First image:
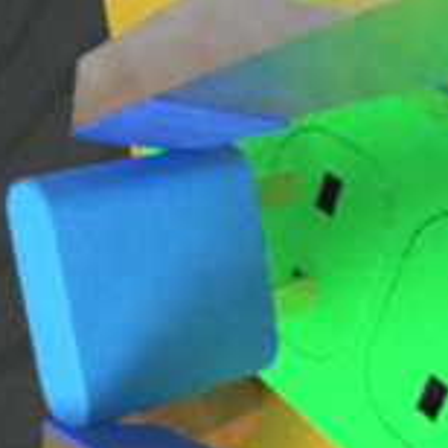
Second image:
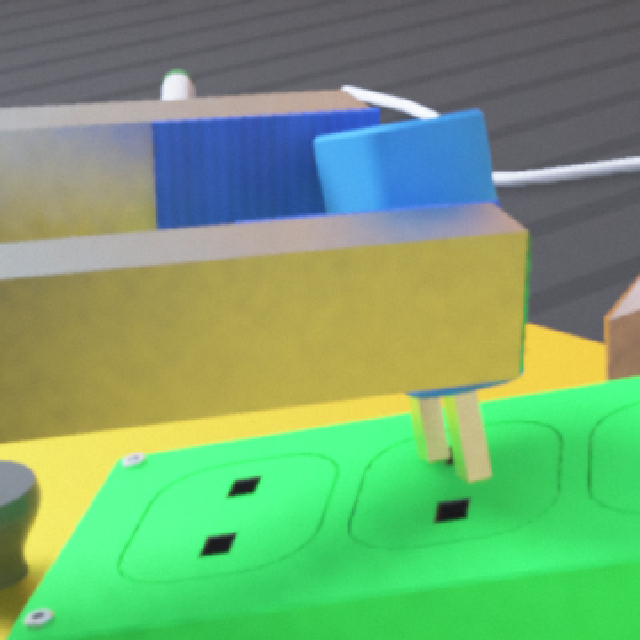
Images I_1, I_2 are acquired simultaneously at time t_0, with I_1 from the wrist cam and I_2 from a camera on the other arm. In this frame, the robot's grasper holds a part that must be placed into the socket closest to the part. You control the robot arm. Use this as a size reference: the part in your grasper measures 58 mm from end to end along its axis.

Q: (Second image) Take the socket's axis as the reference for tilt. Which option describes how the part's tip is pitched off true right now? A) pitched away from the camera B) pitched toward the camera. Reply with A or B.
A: B
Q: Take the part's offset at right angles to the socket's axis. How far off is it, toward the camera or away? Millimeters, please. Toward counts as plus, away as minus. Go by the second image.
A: +1.2 mm
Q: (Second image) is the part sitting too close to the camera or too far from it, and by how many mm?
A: too close to the camera, 1.2 mm
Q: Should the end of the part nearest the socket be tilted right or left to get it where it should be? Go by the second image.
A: right
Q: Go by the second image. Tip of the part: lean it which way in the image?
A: Right
